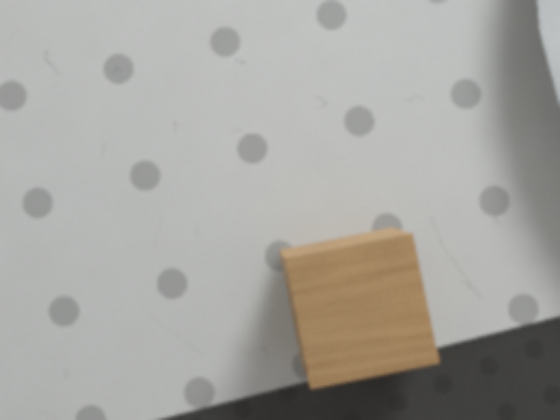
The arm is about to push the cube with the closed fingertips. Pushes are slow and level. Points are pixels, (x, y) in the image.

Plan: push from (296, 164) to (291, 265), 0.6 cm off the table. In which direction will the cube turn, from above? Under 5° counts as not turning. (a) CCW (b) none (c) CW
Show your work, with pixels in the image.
In the image, it goes mostly down.
The center of mass is at (354, 302). Projected to the push's height, it's at (349, 298).
The push's line passes left of the center of mass.
Pushing down, left of the center of mass, turns it counterclockwise.
Answer: a
